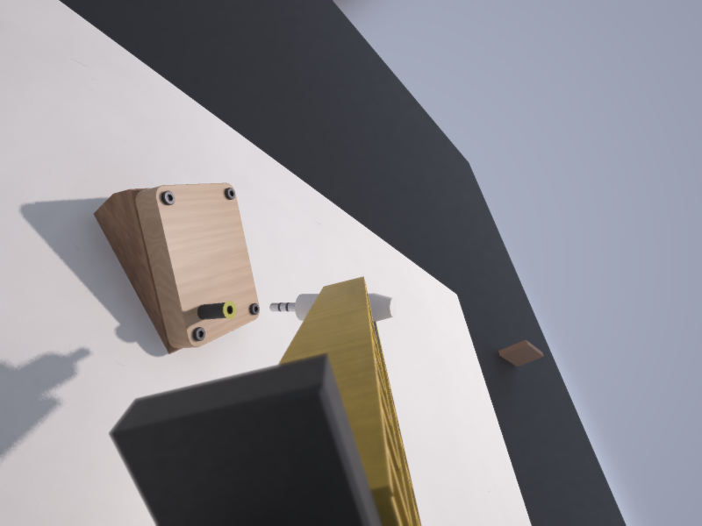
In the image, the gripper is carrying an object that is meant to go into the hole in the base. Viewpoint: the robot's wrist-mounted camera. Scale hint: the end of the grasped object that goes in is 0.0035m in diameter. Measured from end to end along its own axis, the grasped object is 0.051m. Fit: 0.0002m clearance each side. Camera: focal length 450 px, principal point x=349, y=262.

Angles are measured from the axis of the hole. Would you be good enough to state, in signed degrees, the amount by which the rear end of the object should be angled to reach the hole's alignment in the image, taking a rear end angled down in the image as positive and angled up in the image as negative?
-4°
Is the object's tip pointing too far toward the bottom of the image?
No
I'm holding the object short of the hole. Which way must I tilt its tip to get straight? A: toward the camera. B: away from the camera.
B
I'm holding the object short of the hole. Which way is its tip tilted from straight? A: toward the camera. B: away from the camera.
A
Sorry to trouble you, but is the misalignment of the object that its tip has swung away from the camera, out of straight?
No
